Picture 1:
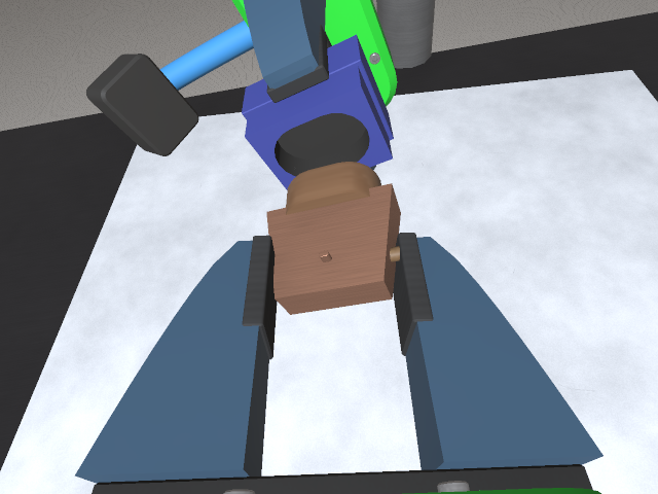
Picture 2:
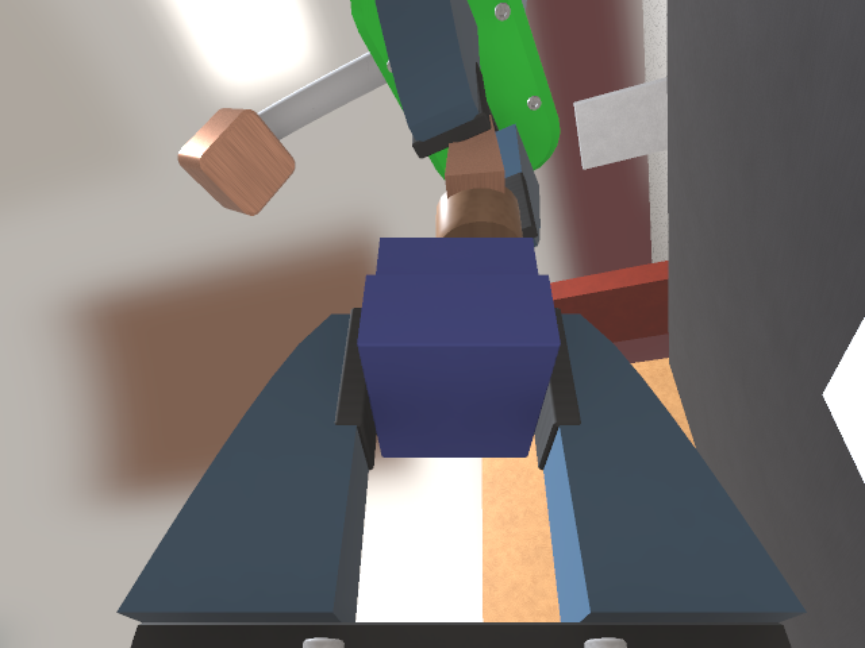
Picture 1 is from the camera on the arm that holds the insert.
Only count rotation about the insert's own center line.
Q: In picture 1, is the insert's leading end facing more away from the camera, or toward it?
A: Away

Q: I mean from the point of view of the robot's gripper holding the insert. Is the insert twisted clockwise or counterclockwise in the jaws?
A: Counterclockwise
